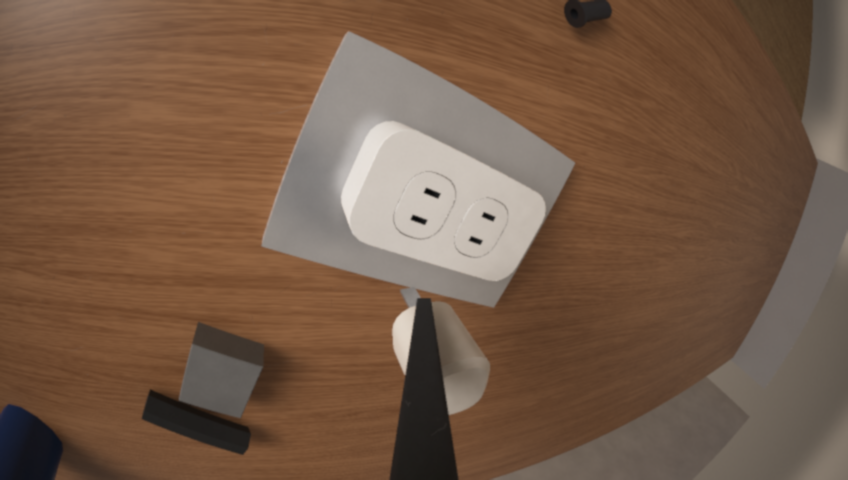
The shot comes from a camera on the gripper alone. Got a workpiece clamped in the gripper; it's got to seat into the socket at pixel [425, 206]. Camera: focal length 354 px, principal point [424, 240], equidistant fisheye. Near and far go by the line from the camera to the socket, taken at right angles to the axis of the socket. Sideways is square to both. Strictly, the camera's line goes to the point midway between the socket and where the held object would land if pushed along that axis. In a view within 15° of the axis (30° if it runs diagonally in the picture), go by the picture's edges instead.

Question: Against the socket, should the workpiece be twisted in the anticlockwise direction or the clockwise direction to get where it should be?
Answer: clockwise
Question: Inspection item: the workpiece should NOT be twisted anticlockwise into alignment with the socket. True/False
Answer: True
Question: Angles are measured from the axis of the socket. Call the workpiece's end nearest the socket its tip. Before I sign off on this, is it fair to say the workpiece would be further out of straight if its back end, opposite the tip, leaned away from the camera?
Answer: Yes
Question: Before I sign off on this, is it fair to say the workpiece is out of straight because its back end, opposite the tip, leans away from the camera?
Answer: Yes
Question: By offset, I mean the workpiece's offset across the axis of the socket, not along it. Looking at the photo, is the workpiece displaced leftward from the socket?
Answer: Yes
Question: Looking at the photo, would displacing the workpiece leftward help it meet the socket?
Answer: No
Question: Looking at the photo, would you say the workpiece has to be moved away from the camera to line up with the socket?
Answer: No
